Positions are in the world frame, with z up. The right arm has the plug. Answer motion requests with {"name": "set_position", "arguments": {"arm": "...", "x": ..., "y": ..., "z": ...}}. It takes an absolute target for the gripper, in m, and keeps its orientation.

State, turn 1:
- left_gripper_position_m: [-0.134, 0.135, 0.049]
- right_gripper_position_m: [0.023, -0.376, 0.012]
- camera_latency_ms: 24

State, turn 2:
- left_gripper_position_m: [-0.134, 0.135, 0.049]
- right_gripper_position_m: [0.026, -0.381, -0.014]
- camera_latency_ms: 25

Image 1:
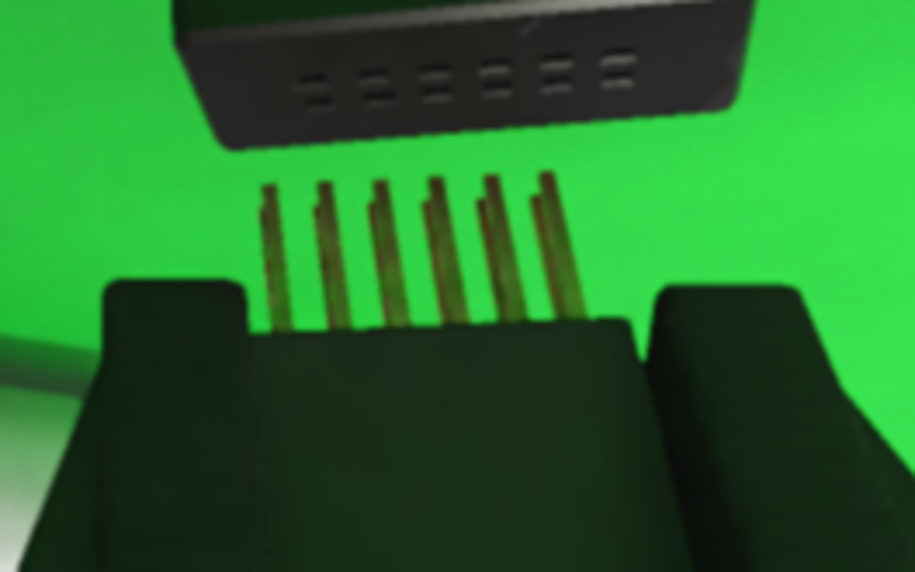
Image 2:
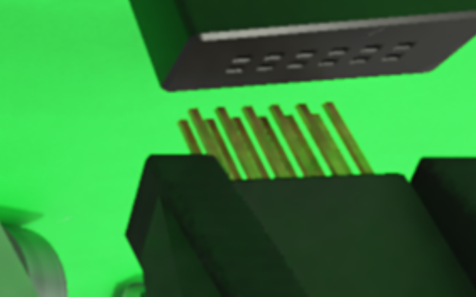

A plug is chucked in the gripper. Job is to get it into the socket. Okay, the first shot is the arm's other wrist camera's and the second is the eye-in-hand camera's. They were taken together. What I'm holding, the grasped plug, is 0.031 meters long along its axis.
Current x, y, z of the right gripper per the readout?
[0.026, -0.381, -0.014]
